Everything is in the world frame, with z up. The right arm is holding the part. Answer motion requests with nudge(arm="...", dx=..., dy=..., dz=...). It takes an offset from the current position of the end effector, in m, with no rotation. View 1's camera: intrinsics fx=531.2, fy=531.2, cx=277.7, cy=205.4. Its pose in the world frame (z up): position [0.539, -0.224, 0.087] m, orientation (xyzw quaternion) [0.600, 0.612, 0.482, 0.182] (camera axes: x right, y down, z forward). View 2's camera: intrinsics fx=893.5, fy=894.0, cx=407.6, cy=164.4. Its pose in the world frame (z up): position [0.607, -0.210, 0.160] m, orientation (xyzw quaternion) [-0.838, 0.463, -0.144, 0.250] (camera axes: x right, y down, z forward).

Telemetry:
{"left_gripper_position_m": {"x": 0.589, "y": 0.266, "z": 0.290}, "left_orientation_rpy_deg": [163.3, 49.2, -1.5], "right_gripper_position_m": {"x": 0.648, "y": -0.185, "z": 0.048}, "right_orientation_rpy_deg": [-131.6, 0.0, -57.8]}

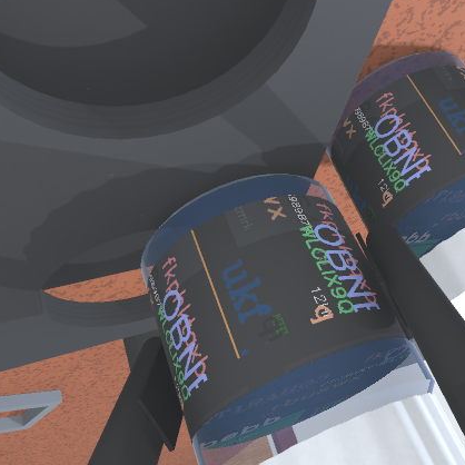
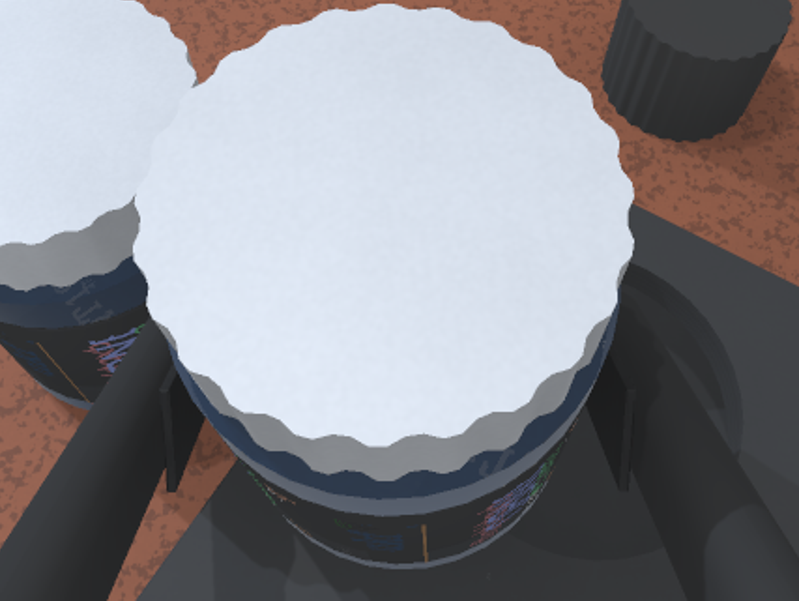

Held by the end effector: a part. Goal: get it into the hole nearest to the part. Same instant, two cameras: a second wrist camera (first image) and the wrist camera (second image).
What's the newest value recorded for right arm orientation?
[-131.6, 0.0, -57.8]
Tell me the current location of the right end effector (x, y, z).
{"x": 0.648, "y": -0.185, "z": 0.048}
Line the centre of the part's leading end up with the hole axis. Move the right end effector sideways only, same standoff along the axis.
nudge(arm="right", dx=0.016, dy=-0.022, dz=0.000)
